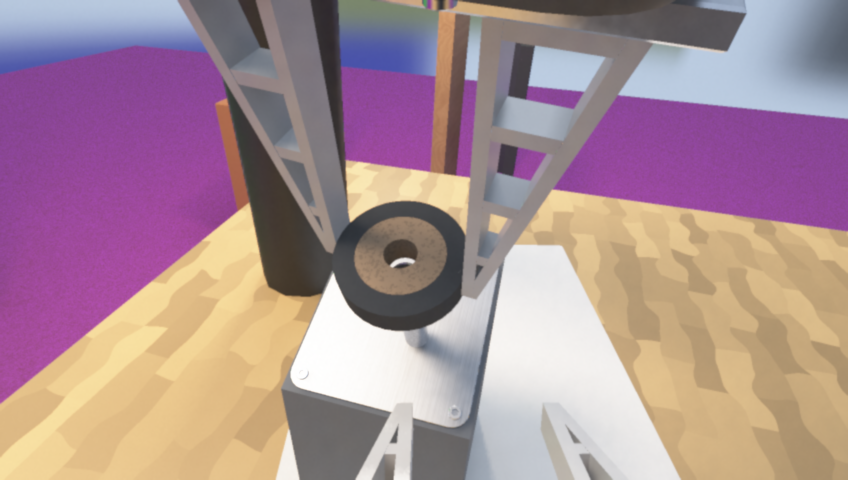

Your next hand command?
It's lined up and straight, so slide it straight on.

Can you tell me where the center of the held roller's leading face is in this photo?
(404, 271)

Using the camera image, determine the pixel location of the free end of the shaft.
(404, 272)

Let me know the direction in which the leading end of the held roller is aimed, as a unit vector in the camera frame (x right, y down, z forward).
[0.06, 0.57, 0.82]

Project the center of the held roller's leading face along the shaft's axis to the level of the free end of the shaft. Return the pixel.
(404, 272)
